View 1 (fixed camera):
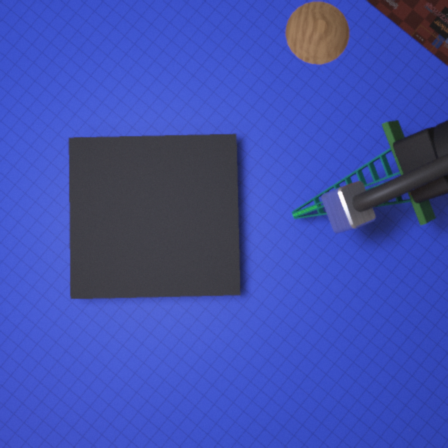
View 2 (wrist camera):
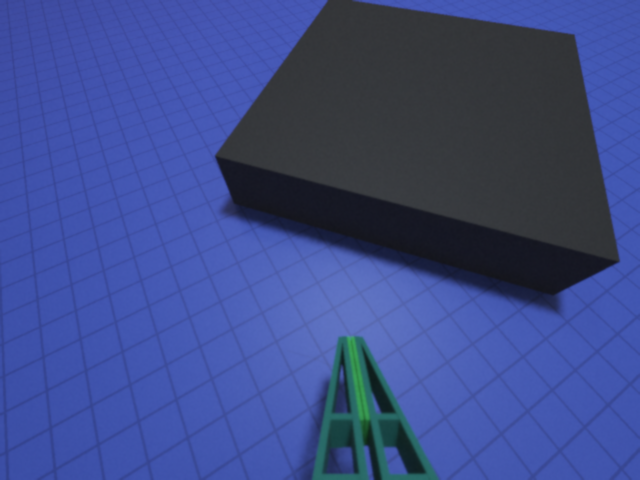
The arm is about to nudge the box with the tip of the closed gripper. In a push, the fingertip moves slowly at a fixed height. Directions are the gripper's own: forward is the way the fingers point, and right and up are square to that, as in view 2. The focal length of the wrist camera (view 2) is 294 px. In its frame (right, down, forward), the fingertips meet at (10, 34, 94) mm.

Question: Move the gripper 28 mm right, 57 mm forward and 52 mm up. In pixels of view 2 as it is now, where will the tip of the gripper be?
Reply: (402, 168)

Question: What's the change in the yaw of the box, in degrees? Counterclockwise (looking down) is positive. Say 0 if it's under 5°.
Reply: 0
